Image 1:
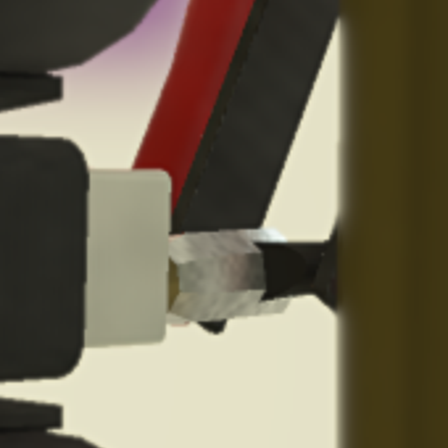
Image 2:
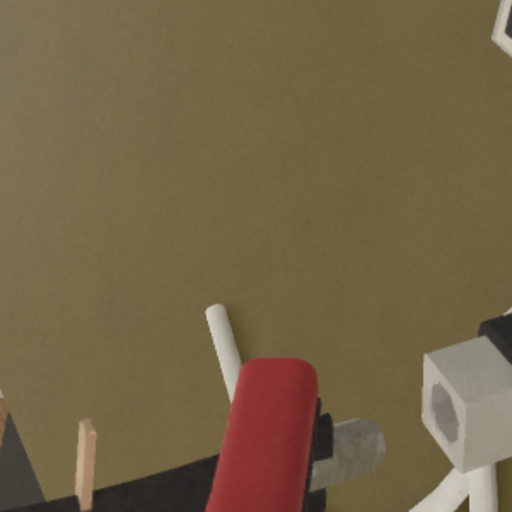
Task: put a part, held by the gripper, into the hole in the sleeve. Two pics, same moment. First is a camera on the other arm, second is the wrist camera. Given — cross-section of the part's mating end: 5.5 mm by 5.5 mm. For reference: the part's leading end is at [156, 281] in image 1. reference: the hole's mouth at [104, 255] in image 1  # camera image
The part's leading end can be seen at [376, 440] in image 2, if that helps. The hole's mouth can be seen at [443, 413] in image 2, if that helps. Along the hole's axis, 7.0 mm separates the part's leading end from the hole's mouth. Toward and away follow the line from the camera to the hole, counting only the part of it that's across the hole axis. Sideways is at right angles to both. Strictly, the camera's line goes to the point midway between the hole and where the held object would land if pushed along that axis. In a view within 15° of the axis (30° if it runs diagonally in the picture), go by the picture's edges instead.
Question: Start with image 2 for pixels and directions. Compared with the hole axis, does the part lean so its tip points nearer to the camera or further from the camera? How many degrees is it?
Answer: 6 degrees further
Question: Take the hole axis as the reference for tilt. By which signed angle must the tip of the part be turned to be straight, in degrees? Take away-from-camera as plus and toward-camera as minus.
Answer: -6°
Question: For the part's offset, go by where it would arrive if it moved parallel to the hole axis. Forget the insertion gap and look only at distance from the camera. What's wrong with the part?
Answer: Too far from the camera.
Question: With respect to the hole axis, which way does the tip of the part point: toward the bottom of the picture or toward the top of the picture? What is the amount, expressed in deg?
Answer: 1 degree down
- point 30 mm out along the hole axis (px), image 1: [415, 253]
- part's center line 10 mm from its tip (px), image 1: [272, 271]
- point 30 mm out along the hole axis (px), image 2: [166, 505]
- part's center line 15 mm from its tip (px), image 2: [244, 481]
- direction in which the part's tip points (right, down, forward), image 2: [0.85, -0.10, 0.52]
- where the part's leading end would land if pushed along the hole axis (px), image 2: [435, 421]
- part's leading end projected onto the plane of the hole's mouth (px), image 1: [73, 283]
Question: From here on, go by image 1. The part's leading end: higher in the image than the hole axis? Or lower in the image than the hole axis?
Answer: lower
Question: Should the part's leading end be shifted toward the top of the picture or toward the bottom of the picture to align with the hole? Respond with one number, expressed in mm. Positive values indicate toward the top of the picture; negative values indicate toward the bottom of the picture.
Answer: 1.6
